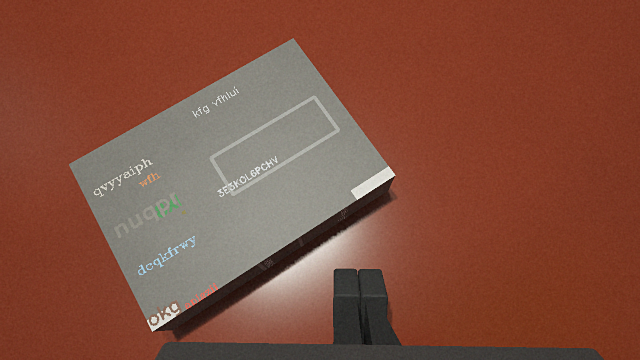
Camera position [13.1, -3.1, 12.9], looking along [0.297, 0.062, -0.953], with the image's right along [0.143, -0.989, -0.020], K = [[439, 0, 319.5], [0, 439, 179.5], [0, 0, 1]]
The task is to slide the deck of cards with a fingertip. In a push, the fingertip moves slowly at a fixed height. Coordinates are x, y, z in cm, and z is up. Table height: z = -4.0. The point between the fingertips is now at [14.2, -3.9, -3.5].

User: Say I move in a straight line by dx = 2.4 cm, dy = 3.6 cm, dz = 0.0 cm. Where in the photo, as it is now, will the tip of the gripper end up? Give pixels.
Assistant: [271, 213]

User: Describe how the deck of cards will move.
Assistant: It slides along with almost no turn.
